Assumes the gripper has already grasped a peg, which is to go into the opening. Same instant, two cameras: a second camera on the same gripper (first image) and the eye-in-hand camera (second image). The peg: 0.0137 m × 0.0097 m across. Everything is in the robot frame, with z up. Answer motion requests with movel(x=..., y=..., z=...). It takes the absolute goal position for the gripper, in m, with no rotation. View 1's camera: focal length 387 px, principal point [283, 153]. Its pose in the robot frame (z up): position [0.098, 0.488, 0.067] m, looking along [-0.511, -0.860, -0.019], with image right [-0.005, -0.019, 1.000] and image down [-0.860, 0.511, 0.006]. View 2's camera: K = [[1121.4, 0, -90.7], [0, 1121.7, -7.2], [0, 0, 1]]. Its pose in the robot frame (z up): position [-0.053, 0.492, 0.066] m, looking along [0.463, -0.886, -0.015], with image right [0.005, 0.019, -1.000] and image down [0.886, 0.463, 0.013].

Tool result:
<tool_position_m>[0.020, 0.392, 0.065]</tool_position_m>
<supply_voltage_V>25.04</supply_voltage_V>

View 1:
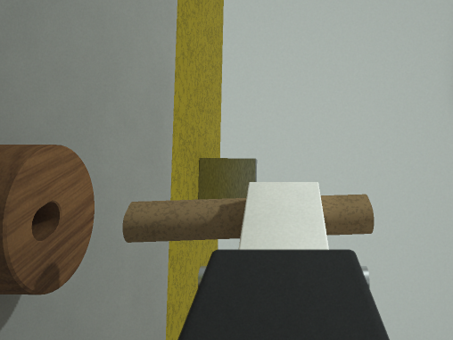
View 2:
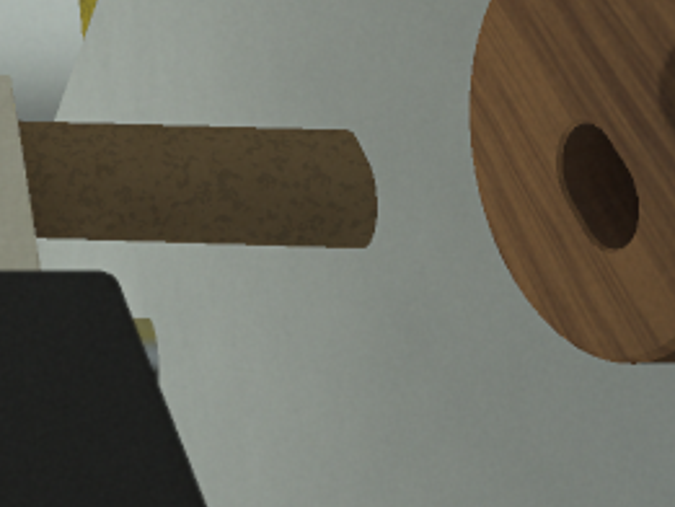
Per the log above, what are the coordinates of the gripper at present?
[0.020, 0.392, 0.065]
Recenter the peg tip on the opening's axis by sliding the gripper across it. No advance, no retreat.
movel(x=0.020, y=0.392, z=0.065)
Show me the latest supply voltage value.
25.04 V
